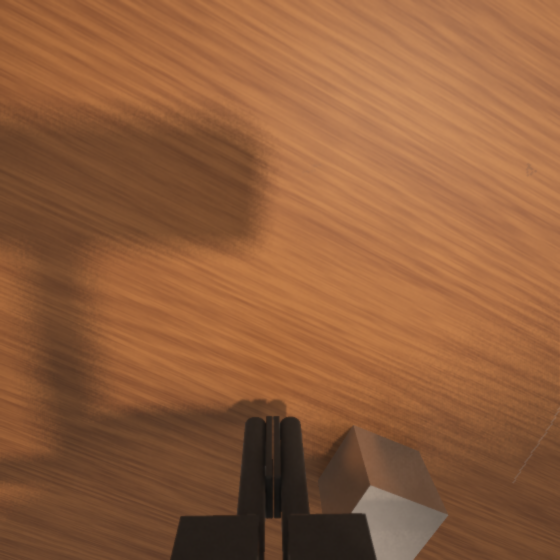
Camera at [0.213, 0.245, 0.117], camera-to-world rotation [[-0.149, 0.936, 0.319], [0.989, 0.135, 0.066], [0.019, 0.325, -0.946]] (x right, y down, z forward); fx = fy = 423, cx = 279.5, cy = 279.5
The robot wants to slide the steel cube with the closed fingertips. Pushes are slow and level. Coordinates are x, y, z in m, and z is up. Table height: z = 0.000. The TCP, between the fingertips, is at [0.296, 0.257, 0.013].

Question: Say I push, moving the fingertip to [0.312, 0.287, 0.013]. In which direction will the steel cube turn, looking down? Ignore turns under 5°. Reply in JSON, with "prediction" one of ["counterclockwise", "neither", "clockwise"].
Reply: {"prediction": "neither"}

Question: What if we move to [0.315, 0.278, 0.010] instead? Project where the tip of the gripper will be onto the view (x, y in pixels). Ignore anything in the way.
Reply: [327, 482]

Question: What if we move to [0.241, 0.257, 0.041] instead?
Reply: [313, 299]

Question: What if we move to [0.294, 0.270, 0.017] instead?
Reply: [318, 444]
